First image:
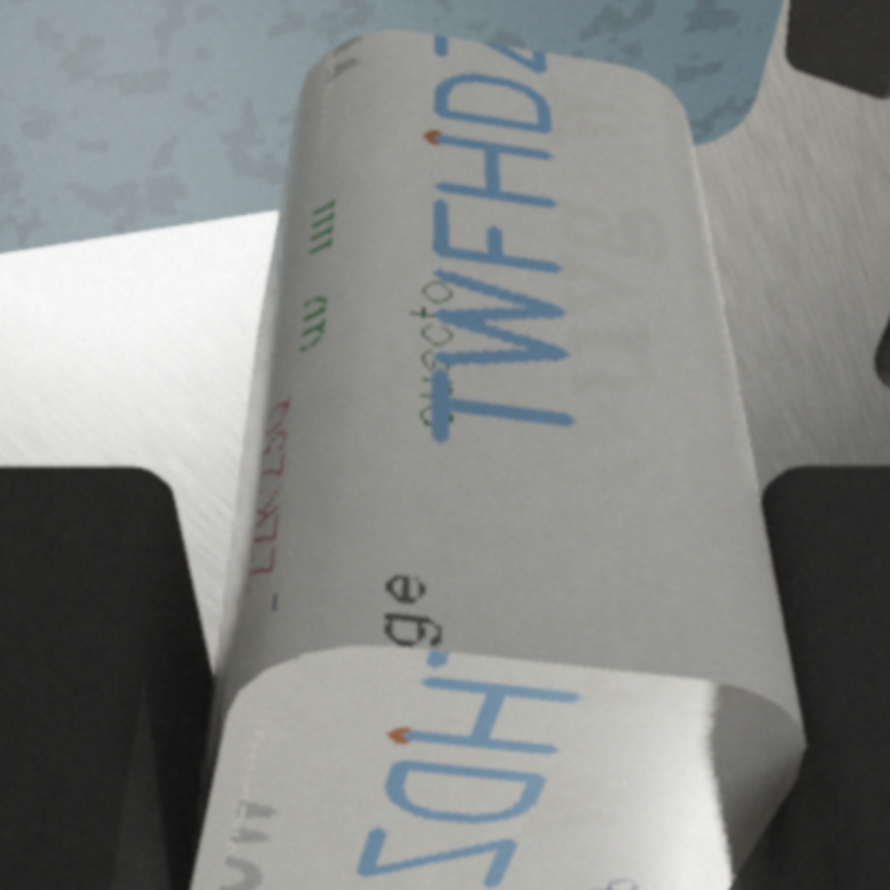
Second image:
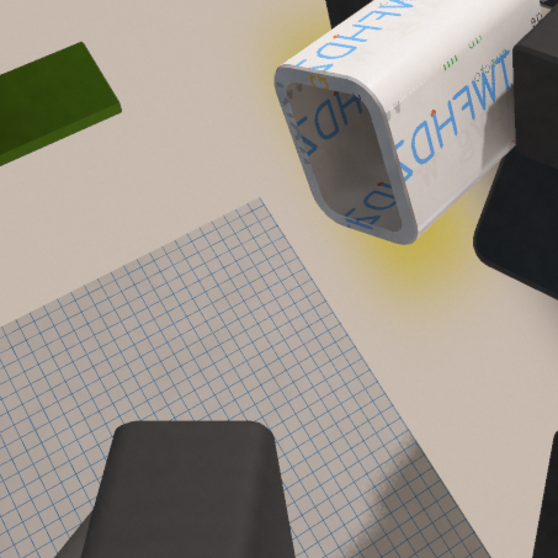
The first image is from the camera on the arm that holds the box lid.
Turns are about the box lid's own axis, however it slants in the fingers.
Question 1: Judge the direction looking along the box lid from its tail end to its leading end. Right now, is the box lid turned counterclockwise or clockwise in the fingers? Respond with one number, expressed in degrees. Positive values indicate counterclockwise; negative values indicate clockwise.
-12
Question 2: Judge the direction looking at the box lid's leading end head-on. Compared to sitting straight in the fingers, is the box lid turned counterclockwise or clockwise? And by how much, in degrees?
12° counterclockwise
